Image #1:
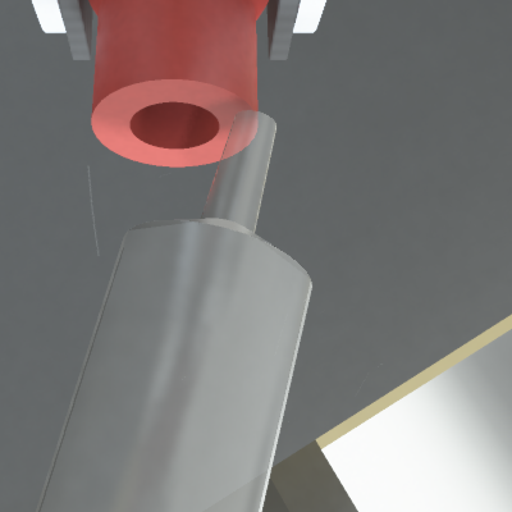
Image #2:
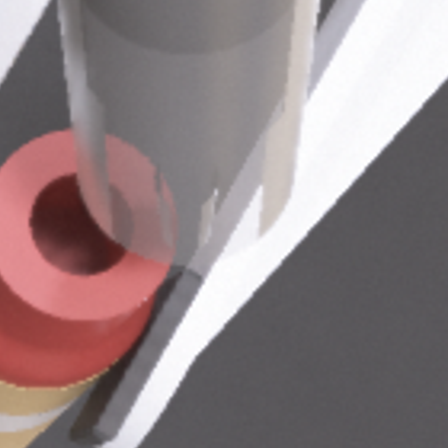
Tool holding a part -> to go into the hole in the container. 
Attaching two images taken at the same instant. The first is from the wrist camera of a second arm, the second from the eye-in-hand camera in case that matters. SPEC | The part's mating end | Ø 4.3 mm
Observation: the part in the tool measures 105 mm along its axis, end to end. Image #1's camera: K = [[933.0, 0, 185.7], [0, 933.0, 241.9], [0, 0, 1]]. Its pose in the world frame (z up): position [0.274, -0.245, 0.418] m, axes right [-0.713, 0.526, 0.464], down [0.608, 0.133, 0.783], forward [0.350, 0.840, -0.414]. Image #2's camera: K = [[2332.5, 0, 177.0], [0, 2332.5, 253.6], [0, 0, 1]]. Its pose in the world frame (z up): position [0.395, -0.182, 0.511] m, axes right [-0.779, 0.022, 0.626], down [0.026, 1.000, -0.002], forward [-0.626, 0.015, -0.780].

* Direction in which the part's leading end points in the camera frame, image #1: [0.26, -0.88, 0.39]
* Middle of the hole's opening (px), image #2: (81, 224)
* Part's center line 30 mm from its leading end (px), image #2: (187, 53)

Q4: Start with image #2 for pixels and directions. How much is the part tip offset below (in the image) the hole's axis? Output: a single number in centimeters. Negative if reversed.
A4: 0.03
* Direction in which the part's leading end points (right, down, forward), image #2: [0.00, 0.34, 0.94]

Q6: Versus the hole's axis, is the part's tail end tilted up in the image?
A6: Yes
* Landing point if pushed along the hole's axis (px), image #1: (255, 107)
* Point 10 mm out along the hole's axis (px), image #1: (172, 234)
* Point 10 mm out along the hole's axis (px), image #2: (108, 189)
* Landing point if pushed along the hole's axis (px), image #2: (181, 234)

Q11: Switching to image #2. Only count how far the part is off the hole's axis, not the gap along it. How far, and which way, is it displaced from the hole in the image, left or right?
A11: 7.2 mm right

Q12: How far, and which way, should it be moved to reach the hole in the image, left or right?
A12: 7.2 mm left
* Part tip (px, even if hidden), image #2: (186, 229)
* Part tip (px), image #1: (255, 122)
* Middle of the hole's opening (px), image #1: (174, 126)
